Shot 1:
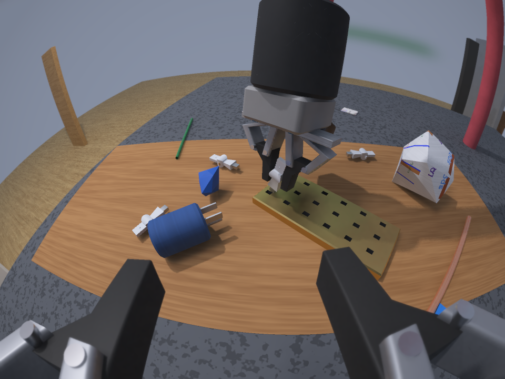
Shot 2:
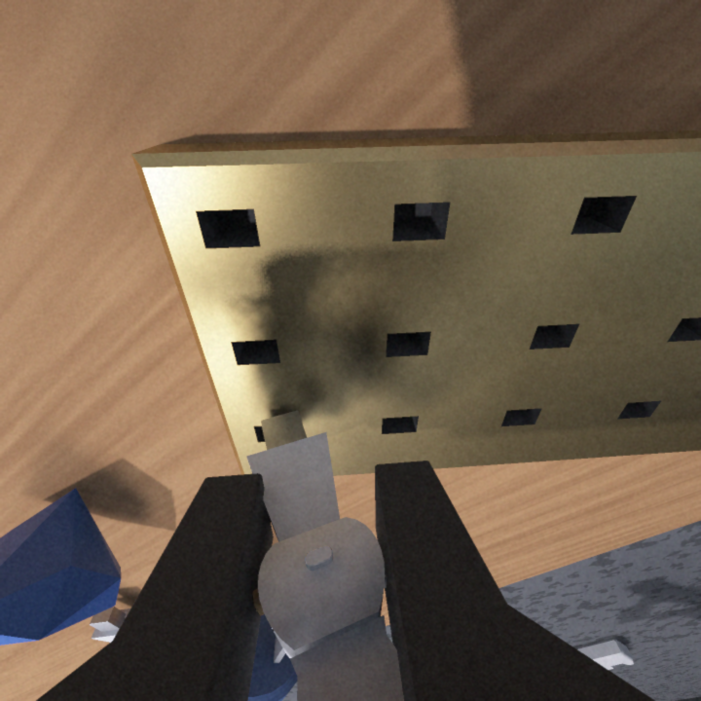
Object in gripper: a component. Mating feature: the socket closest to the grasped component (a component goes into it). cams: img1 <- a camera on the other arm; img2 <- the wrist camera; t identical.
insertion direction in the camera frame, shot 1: [0.05, 0.74, 0.67]
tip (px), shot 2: (281, 422)
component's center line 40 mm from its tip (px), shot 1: (282, 163)
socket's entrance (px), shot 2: (274, 433)
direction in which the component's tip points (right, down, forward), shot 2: [-0.34, -0.58, 0.74]
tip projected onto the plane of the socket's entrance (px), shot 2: (281, 418)
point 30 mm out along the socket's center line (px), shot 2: (243, 658)
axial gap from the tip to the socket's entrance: 1 mm

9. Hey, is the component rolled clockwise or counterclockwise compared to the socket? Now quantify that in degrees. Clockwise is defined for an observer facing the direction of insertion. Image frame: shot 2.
counterclockwise, 1°
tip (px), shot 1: (272, 190)

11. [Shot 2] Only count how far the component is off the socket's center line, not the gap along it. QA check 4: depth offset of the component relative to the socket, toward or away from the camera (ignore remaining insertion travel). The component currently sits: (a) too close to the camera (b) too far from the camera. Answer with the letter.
a

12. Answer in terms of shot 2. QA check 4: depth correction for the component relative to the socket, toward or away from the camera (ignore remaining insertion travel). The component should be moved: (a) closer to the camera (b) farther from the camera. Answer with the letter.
b
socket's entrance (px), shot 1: (268, 192)
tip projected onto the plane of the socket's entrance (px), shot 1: (272, 191)
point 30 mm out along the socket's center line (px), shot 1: (268, 167)

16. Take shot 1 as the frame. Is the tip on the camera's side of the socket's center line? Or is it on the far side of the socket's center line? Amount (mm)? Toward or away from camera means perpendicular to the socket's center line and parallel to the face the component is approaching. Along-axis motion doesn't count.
far side, 2 mm

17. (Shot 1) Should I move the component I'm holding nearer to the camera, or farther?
I should move it nearer.

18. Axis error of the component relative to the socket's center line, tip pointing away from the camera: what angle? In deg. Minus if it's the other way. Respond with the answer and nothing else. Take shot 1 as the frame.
12

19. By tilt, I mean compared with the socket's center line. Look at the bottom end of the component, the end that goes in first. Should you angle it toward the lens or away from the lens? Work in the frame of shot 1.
toward
